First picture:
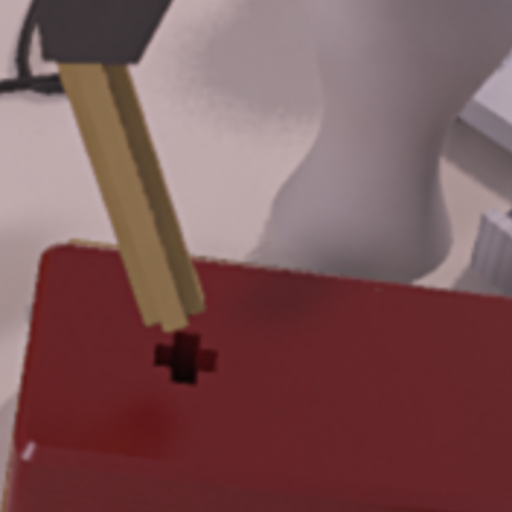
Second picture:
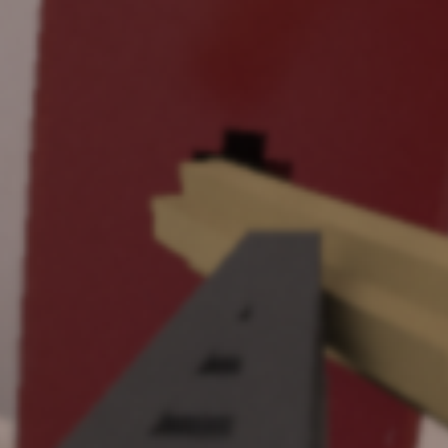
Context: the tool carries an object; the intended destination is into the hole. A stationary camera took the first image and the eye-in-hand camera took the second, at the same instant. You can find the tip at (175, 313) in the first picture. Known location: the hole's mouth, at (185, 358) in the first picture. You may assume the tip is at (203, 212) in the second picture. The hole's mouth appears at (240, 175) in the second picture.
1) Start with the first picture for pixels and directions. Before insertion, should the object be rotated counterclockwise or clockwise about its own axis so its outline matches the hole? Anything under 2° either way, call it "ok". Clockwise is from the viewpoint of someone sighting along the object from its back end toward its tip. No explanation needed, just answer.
Clockwise
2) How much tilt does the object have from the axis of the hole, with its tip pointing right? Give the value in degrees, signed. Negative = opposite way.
24
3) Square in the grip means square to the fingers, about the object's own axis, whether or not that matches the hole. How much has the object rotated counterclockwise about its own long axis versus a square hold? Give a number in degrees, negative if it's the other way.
3
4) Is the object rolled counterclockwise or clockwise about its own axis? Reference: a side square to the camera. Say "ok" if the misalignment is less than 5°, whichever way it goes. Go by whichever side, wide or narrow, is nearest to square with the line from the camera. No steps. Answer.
Clockwise
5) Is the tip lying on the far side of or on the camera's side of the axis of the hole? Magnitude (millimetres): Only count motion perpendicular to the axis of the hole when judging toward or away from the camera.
Camera's side, 2.7 mm
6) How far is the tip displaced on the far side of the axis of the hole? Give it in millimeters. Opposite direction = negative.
-2.7
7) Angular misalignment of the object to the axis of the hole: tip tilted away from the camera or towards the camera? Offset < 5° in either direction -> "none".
Towards
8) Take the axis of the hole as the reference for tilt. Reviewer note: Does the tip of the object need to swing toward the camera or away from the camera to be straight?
The tip needs to swing 14° away from the camera.
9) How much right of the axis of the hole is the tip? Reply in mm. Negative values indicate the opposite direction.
-2.6
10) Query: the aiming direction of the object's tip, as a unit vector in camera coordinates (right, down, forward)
[0.24, 0.85, 0.46]
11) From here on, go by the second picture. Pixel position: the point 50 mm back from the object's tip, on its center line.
(398, 308)
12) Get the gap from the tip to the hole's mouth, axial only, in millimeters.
13.4 mm
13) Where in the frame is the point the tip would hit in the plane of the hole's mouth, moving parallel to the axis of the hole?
(215, 144)
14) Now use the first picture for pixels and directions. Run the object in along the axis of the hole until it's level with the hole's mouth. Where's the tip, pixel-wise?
(165, 370)
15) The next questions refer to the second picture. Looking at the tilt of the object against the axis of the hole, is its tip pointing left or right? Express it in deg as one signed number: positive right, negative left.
-14
